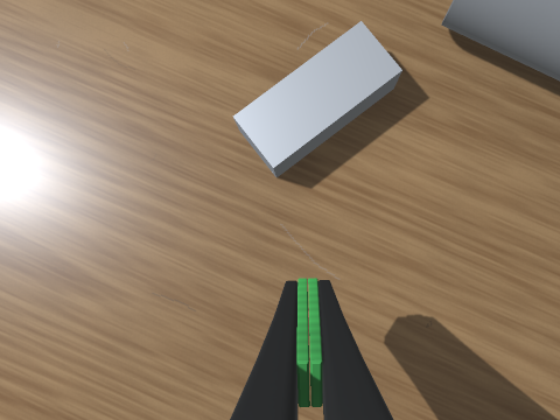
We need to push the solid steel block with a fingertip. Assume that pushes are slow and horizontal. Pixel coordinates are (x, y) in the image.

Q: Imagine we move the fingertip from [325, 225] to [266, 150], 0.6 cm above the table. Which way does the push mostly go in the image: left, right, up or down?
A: up

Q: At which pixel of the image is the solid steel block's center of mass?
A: [317, 101]

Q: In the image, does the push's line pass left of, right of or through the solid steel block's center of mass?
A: Left of it

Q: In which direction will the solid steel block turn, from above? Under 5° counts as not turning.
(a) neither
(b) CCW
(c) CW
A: c
